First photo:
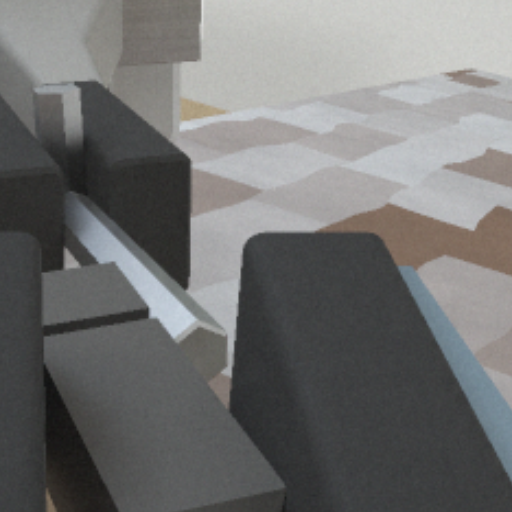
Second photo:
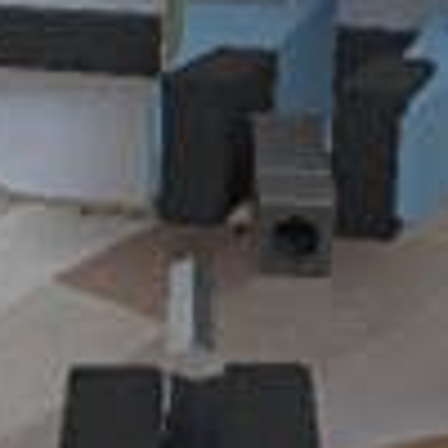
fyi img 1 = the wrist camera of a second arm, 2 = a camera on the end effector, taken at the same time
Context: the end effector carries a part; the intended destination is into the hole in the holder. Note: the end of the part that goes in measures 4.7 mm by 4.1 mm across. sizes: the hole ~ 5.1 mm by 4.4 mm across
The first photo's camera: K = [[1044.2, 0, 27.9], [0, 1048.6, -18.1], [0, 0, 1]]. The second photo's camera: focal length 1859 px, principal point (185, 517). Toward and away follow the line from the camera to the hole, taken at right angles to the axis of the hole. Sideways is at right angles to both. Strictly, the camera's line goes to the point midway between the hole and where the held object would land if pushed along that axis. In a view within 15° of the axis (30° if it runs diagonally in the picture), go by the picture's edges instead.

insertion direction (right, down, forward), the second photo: [0.00, -0.53, 0.85]
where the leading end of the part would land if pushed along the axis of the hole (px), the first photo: (202, 358)
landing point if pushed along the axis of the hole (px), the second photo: (191, 275)
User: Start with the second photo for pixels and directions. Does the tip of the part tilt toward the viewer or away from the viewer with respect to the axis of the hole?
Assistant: toward
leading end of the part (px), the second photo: (191, 277)
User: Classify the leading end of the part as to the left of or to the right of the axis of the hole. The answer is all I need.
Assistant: left
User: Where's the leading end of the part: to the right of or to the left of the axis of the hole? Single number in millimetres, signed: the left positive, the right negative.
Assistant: +9.9
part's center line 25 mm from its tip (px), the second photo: (189, 427)
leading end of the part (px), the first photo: (200, 355)
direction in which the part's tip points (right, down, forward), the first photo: [0.23, 0.08, -0.97]
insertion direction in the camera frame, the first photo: [0.24, 0.16, -0.96]
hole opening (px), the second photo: (295, 240)
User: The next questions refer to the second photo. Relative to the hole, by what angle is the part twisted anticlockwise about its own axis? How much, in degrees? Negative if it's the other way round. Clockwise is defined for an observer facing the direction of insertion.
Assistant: -1
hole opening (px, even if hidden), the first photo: (60, 326)
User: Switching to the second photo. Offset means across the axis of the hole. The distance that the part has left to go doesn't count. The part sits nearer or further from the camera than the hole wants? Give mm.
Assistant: Further, 2.9 mm.
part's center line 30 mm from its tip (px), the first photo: (74, 218)
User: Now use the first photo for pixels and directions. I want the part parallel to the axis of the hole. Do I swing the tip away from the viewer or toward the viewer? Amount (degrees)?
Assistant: away, 4°
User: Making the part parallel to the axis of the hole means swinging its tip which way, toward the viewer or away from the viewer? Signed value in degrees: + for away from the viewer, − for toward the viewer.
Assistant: +4
